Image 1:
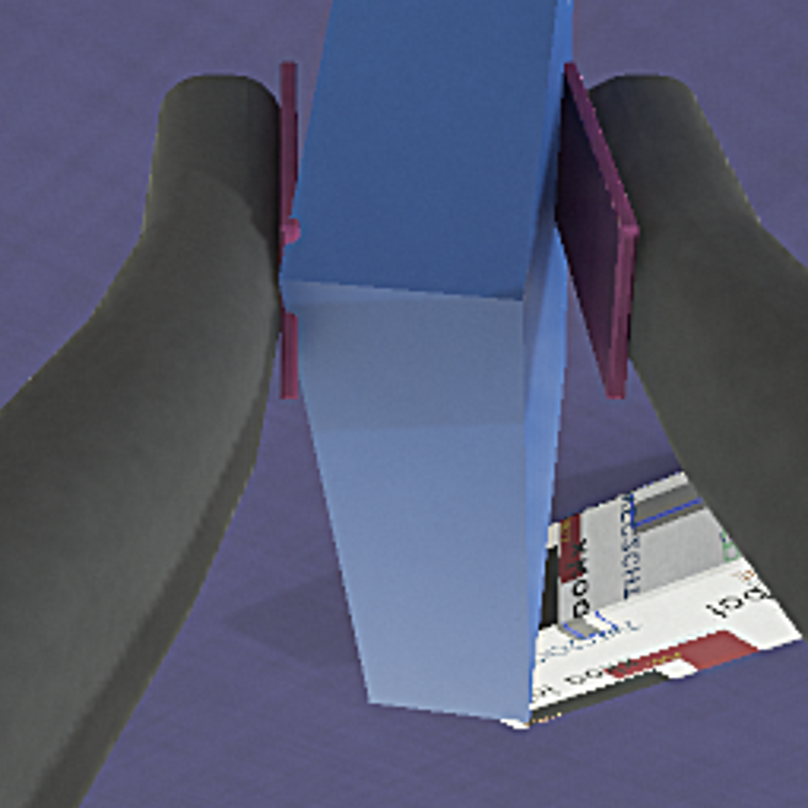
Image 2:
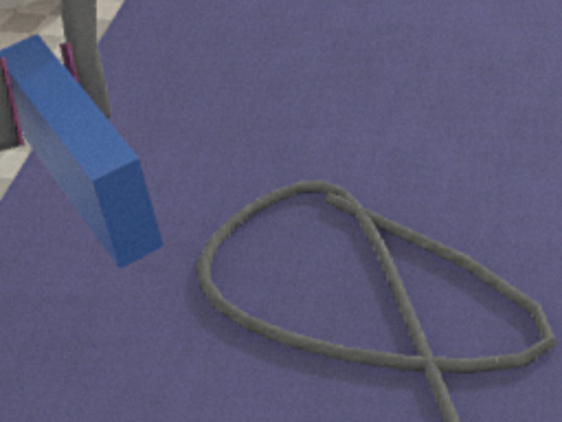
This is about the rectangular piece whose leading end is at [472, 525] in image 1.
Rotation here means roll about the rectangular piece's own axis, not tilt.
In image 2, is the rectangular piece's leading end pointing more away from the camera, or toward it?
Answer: toward

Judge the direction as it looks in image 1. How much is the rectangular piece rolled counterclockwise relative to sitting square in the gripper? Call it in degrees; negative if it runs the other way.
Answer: -10
